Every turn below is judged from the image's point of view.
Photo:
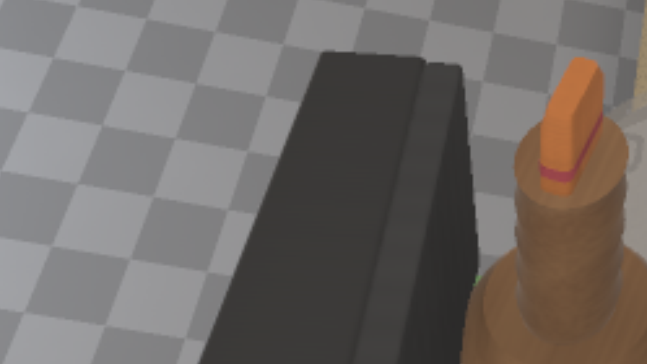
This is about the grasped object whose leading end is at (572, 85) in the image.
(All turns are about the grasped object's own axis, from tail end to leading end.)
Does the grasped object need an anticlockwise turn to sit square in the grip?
yes
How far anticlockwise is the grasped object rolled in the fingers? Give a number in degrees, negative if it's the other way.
-14
